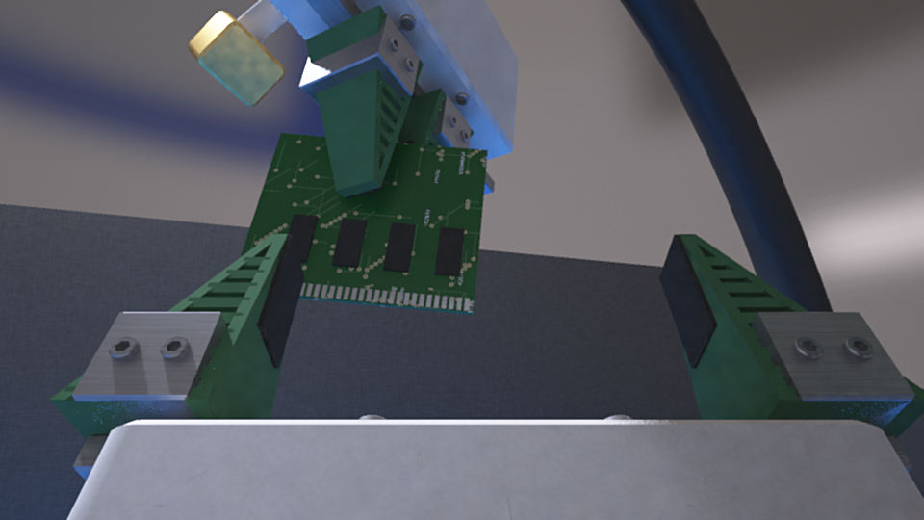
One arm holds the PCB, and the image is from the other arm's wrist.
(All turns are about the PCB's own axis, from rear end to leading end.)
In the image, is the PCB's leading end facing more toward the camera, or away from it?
Toward
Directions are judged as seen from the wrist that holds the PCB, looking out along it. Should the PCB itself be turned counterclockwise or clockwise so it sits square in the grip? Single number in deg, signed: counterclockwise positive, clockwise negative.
-31
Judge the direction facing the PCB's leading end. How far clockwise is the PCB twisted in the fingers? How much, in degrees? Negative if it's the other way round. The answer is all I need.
31
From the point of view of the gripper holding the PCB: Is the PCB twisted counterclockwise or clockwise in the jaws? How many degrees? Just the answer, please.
Counterclockwise, 31°
